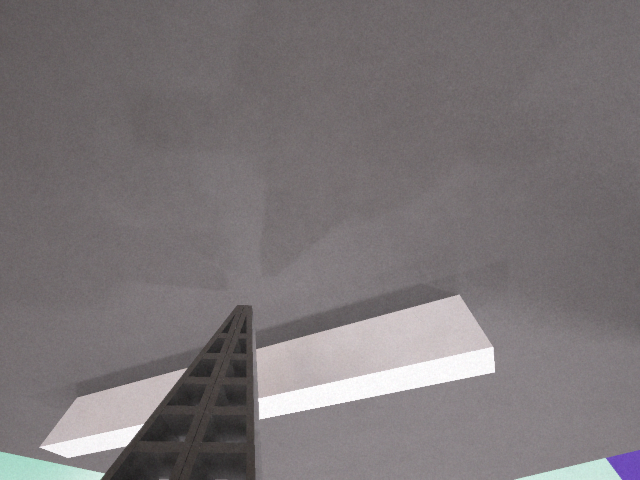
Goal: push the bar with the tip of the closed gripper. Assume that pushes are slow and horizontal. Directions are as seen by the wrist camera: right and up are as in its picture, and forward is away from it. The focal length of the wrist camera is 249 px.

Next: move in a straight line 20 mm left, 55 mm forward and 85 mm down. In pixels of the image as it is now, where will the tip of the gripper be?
[241, 418]

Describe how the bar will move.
It slides, and turns clockwise by about 15° (seen from above).
